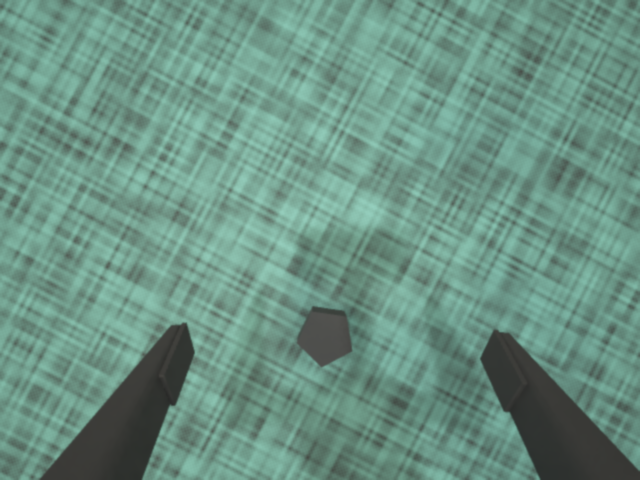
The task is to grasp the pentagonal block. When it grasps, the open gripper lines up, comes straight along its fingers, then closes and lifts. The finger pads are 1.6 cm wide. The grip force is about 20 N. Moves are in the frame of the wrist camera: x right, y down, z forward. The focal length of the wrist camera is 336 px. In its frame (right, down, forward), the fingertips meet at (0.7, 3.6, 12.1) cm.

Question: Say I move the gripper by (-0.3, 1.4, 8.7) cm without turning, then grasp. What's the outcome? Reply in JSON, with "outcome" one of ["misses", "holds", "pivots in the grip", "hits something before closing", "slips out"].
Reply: {"outcome": "misses"}
